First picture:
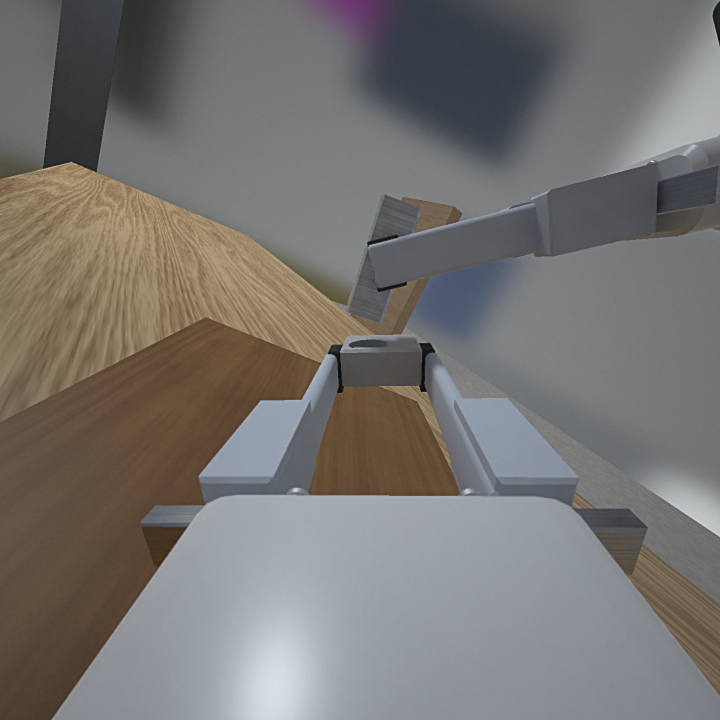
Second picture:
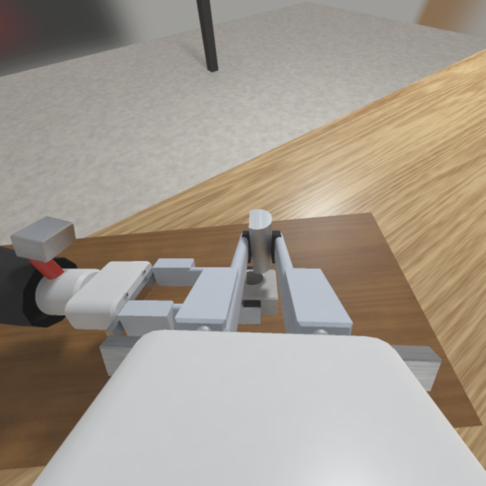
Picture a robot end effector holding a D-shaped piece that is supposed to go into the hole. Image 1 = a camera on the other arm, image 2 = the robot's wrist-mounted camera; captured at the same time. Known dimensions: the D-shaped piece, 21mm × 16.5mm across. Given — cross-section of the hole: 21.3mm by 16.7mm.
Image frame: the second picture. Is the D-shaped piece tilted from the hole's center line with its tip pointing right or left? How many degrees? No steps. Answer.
1.7 degrees right
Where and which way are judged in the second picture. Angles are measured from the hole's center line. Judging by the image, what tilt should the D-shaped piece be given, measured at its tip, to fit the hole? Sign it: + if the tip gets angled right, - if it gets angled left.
-1.7°
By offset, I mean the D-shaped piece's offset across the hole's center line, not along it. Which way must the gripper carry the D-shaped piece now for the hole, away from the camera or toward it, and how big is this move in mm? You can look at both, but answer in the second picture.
Toward the camera, 1.9 mm.
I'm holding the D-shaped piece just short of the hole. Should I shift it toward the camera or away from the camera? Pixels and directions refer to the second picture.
I should shift it toward the camera.
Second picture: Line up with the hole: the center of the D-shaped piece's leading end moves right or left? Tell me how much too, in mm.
7.4 mm left
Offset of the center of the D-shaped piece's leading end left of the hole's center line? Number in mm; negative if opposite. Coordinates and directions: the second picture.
-7.4
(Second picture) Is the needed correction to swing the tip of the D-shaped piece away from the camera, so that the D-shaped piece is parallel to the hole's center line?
No
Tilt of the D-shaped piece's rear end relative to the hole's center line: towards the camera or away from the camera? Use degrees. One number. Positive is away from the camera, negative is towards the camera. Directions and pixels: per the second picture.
-20.1
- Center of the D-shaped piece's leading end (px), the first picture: [364, 315]
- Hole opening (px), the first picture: [368, 344]
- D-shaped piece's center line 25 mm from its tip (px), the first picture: [379, 269]
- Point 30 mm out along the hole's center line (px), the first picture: [366, 286]
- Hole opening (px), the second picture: [252, 277]
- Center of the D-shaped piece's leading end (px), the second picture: [259, 264]
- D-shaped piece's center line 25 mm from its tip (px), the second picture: [258, 247]
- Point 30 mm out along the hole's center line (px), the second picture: [251, 250]
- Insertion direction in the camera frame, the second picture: [0.04, 0.86, 0.51]
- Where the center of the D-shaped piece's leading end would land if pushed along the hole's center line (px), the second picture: [259, 276]
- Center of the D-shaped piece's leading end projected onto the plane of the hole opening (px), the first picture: [364, 341]
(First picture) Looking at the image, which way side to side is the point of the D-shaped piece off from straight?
Left
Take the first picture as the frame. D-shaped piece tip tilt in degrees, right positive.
-20.1
